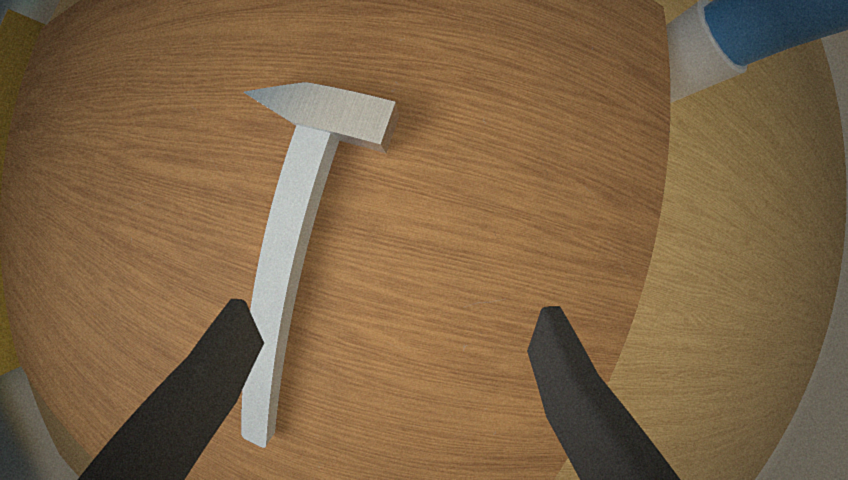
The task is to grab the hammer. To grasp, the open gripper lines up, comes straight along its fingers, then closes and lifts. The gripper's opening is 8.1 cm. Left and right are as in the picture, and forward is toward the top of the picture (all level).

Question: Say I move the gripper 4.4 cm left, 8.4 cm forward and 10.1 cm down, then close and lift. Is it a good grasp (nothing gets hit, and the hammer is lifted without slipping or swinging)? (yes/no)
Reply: yes

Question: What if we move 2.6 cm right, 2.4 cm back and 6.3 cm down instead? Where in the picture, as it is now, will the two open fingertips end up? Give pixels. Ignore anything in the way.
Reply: (374, 330) and (535, 328)

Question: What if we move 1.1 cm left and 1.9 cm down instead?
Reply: (255, 304) and (482, 312)

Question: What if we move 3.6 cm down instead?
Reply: (300, 294) and (502, 297)

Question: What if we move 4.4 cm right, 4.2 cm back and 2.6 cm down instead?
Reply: (408, 405) and (594, 390)

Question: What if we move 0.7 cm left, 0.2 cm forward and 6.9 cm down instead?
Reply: (312, 273) and (472, 275)

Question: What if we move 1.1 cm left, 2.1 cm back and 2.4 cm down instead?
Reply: (268, 350) and (477, 361)

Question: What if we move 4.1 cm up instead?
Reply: (163, 386) and (606, 414)

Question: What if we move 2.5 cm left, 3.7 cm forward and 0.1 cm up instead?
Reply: (185, 204) and (447, 196)
